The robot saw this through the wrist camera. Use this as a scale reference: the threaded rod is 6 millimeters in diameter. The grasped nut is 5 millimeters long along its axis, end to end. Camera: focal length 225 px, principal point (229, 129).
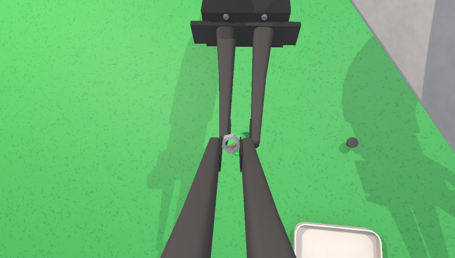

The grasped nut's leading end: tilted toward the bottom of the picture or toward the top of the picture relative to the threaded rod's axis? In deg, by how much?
Unclear from this view: somewhere between 33 degrees up and 5 degrees up. I'd look again from closer, or from another side.

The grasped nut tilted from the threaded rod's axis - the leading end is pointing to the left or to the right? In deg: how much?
Hard to tell from this view: somewhere between 21 degrees left and 8 degrees right. A closer look or another angle would help.

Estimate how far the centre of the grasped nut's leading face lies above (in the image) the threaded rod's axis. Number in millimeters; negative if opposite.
4.9

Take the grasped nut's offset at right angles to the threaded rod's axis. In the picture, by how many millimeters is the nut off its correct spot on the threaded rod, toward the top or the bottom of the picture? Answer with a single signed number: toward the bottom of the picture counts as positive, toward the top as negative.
-4.9 mm

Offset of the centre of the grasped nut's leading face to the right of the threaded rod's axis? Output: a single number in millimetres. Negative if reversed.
0.2
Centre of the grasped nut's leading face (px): (230, 141)
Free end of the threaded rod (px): (231, 149)
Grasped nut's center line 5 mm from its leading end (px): (230, 144)
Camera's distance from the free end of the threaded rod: 13.7 cm

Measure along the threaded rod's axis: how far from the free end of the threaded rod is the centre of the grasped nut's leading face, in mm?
Can't tell exactly when looking along the axis: about 0 to 7 mm. A look from the side would settle it.
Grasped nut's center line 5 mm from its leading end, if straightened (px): (228, 142)
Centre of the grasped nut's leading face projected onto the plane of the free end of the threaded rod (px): (231, 141)
